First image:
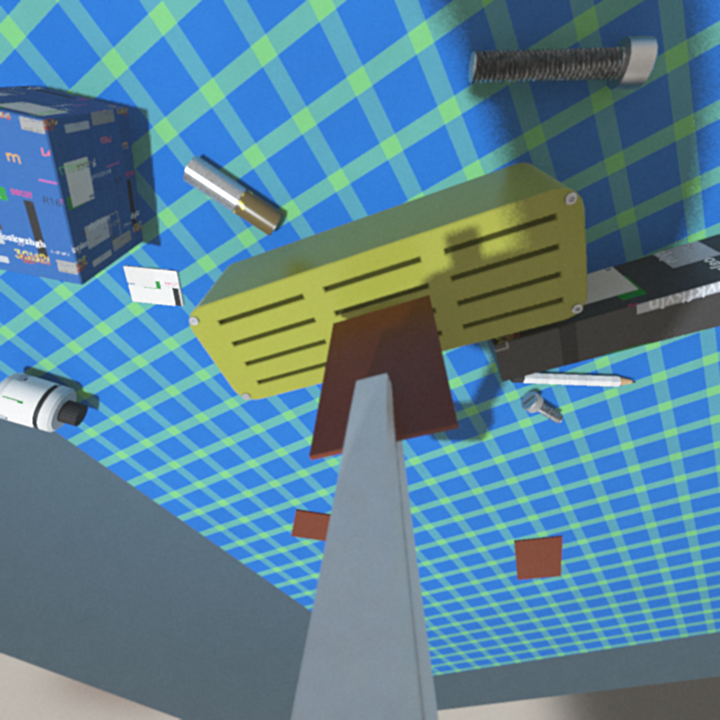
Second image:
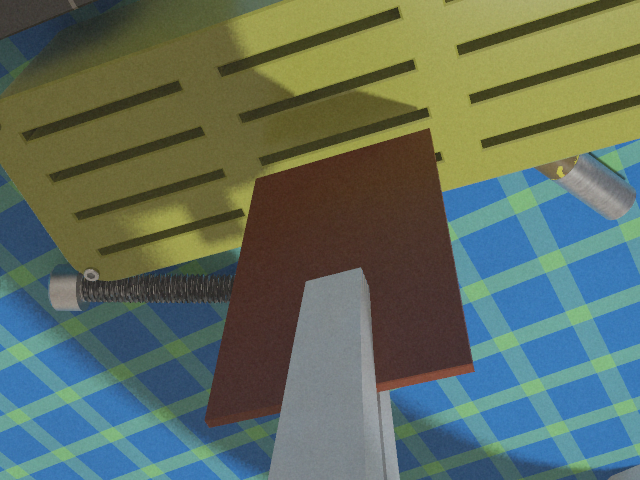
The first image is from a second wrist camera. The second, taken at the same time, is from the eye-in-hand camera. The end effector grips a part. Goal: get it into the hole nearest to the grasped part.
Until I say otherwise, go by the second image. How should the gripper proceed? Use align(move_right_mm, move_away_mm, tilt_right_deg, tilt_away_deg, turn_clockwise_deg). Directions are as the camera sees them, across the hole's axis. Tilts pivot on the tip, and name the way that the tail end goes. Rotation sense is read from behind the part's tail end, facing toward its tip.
align(0.0, 0.1, 0, 0, 0)
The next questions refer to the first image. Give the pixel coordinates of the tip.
(380, 311)
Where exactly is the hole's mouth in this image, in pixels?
(380, 300)
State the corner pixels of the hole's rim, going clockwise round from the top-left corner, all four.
(334, 311), (427, 283), (429, 288), (336, 316)
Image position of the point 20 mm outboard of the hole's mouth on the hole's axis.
(380, 321)
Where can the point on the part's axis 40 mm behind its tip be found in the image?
(380, 362)
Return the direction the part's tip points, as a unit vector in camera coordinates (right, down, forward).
[0.03, -0.58, 0.81]
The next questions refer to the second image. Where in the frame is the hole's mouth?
(342, 138)
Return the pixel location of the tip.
(341, 156)
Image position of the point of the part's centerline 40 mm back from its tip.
(338, 250)
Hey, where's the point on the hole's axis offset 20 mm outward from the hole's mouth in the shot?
(341, 177)
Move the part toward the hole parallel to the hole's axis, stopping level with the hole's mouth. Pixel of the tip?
(341, 138)
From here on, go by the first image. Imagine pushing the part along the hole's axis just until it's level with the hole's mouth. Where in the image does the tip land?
(380, 300)
